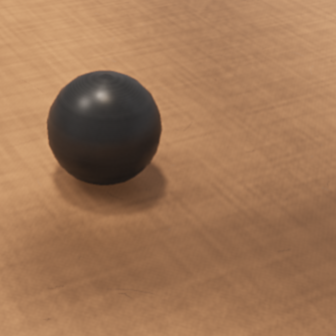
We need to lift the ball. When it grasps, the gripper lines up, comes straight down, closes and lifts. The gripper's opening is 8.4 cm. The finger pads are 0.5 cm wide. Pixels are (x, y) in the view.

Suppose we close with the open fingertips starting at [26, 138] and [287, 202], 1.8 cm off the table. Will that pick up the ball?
No
